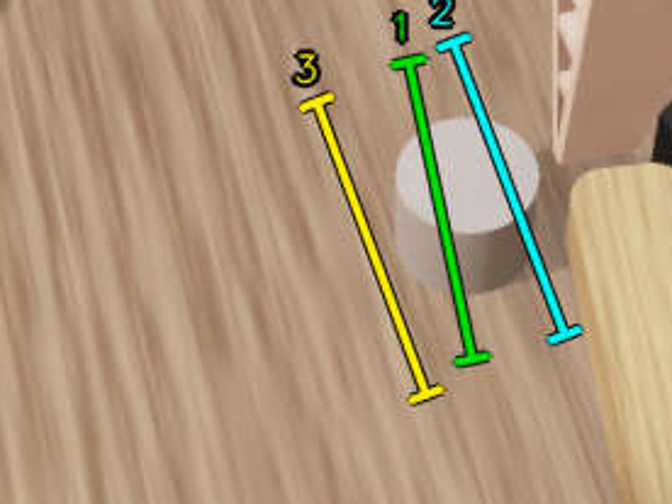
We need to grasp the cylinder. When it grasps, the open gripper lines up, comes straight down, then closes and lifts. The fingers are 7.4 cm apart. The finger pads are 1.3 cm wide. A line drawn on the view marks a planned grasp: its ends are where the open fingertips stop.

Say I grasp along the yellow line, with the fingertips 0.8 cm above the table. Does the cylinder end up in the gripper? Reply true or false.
false
